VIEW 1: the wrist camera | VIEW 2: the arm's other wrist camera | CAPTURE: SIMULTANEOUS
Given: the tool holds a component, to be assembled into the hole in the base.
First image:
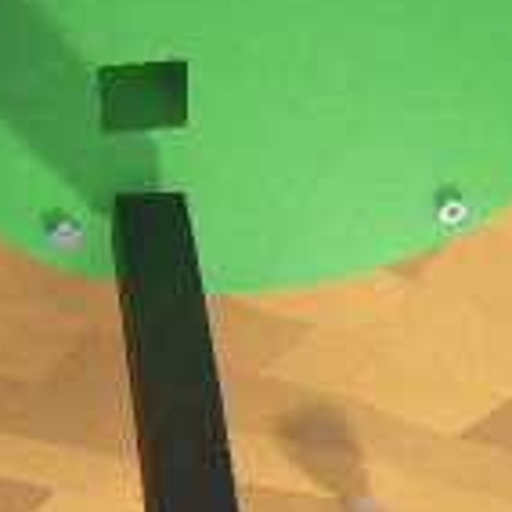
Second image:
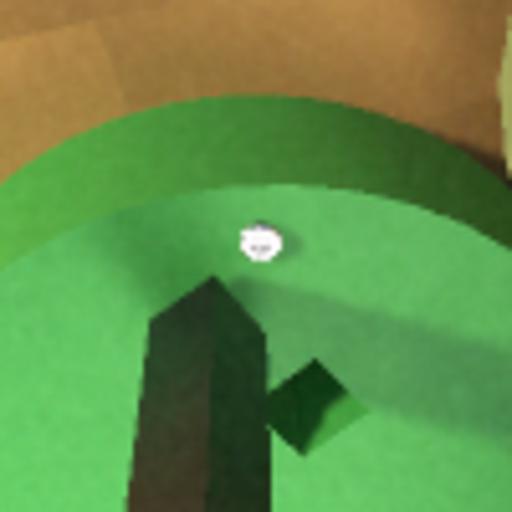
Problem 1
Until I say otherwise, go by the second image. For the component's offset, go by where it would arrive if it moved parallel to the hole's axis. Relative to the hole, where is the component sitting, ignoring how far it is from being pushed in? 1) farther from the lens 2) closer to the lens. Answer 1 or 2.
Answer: 2
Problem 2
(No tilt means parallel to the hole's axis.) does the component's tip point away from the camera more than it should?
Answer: yes
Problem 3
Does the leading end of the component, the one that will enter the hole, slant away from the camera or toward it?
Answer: away
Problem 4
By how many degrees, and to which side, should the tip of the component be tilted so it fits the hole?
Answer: 3.1° to the left
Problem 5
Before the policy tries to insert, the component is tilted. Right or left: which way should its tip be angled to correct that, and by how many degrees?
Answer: Left, 3.1 degrees
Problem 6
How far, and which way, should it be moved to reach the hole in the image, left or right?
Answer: 12.0 mm right
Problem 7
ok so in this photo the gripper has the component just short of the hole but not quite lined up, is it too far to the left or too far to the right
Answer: too far to the left
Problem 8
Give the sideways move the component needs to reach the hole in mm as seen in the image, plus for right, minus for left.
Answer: +12.0 mm
